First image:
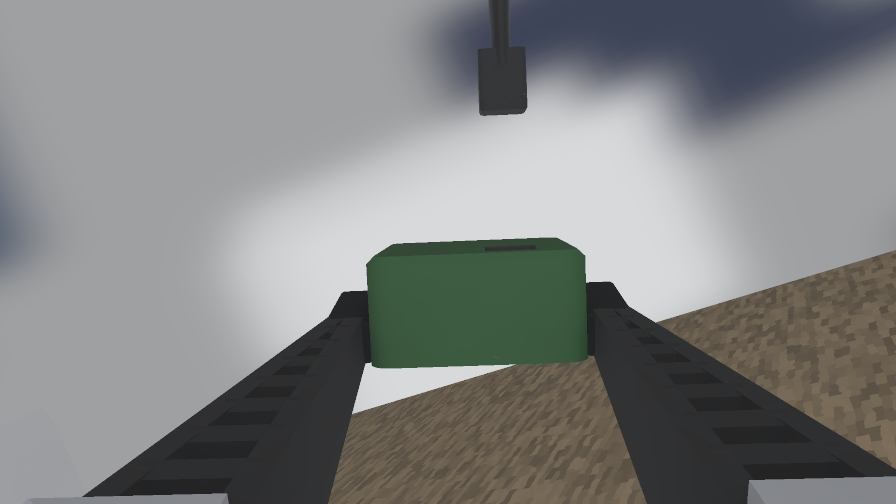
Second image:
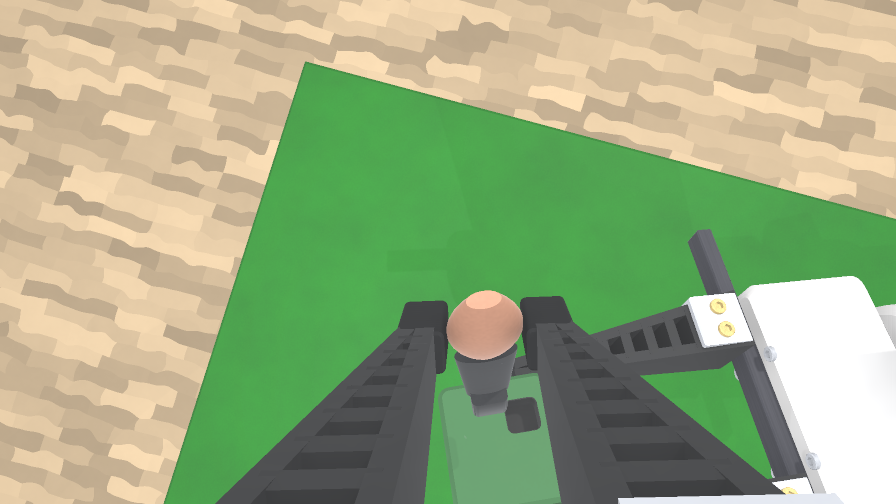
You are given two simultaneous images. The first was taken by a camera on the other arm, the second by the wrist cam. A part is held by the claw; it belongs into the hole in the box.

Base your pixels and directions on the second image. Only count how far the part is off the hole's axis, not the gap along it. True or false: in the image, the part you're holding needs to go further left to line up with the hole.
False

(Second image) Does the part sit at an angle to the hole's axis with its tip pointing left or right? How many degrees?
0 degrees

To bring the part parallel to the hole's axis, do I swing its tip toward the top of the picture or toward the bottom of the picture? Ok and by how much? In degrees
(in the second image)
0 degrees

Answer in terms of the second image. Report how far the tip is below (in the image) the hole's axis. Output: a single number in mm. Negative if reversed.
2

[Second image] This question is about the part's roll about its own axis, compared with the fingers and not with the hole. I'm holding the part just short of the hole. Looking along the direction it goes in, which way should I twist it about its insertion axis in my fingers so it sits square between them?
Clockwise

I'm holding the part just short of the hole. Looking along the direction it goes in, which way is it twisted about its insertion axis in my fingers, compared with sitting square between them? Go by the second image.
Counterclockwise

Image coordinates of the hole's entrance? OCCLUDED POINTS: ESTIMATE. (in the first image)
(510, 247)

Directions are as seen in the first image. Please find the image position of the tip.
(502, 112)

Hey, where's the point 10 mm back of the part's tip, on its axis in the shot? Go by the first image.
(500, 57)

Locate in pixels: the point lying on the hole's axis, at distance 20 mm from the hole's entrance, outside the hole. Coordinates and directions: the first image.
(506, 132)

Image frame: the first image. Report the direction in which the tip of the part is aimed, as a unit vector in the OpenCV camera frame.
[0.04, 1.00, 0.09]

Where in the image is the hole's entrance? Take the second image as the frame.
(522, 414)

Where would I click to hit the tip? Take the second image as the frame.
(487, 398)

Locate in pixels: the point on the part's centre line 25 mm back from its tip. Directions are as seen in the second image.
(486, 368)

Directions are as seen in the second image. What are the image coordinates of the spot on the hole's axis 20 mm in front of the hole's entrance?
(524, 396)

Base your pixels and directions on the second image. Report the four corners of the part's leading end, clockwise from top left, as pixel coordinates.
(469, 385), (500, 379), (507, 411), (474, 417)

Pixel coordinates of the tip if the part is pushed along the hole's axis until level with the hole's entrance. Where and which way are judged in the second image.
(488, 420)

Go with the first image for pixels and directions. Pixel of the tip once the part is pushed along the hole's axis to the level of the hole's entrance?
(507, 243)

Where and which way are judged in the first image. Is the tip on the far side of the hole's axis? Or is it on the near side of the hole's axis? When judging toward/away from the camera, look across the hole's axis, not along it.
Far side

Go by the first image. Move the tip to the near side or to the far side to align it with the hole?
Near side
